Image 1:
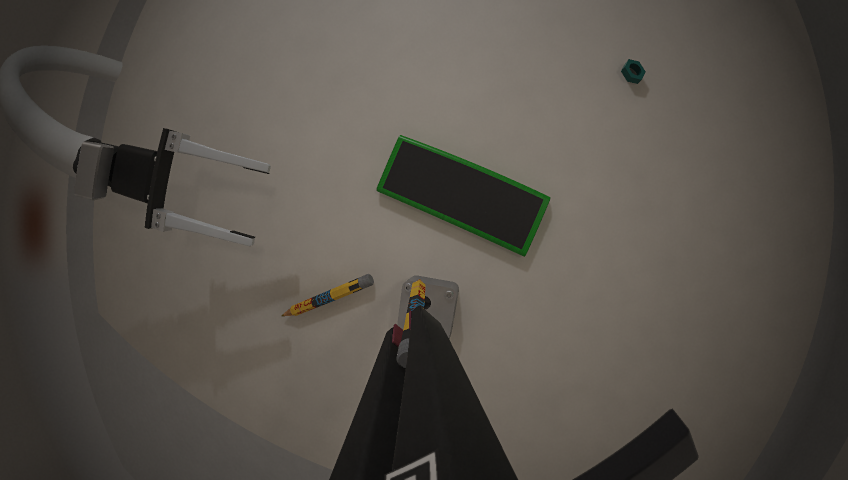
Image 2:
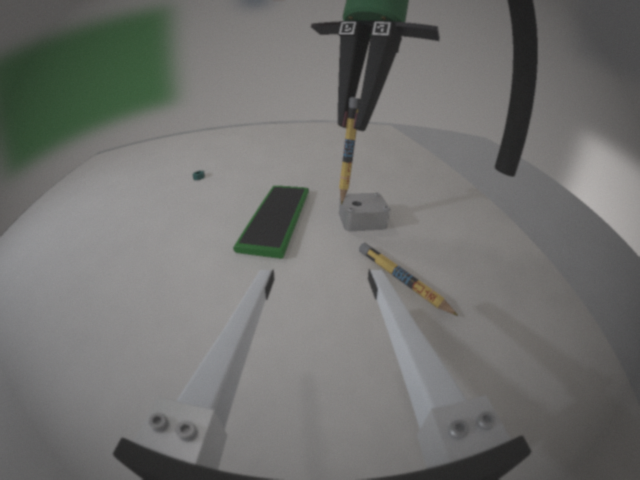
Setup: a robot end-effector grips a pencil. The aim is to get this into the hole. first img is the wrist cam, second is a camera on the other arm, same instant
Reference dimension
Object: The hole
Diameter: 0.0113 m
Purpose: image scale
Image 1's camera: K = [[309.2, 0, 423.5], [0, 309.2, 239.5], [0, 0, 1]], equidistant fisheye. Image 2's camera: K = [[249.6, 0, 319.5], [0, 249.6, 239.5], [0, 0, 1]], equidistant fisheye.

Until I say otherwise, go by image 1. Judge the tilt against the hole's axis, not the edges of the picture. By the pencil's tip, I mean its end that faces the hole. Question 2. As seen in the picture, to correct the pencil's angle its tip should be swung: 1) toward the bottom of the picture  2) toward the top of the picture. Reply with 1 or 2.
1

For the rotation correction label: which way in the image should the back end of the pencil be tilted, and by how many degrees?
Left, 10°

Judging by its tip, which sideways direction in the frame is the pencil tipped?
Left

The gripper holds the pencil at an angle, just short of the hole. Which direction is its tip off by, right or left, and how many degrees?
Left, 10 degrees

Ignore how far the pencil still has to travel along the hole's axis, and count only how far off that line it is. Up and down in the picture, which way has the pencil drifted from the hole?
Up

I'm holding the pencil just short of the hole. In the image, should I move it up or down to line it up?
down

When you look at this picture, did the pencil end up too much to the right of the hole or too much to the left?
left

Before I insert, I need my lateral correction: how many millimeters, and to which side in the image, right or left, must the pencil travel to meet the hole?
3 mm, right

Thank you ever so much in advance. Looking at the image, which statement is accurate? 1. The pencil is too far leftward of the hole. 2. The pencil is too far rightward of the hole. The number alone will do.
1
